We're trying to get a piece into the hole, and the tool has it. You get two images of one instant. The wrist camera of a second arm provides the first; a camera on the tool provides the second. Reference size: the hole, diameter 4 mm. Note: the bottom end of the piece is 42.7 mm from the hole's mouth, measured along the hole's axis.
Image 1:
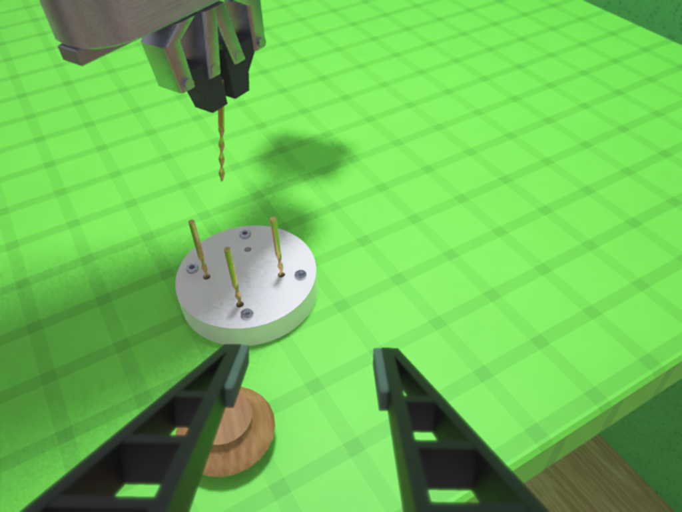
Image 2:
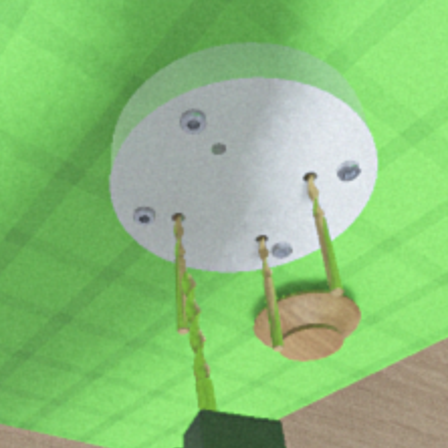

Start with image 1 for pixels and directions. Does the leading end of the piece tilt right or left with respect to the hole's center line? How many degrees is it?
left, 10°
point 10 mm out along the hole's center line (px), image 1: (245, 236)
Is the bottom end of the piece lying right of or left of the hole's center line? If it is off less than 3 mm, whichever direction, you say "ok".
left
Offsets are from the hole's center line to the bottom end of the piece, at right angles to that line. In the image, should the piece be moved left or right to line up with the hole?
Right
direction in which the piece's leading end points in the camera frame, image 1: [-0.11, 0.82, 0.56]
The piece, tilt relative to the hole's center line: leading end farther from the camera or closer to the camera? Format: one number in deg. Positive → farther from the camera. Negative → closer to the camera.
-9
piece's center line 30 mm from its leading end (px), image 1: (221, 123)
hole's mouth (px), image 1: (247, 249)
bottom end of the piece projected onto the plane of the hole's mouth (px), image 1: (235, 241)
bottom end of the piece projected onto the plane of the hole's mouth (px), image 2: (181, 141)
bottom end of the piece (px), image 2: (188, 276)
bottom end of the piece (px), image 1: (221, 180)
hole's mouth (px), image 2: (218, 149)
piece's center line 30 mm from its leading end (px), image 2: (204, 389)
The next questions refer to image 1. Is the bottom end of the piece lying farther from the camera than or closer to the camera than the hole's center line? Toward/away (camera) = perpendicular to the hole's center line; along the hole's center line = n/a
farther
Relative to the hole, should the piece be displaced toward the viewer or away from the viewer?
Toward the viewer
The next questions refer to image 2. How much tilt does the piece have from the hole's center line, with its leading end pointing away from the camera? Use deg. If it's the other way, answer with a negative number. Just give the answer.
13
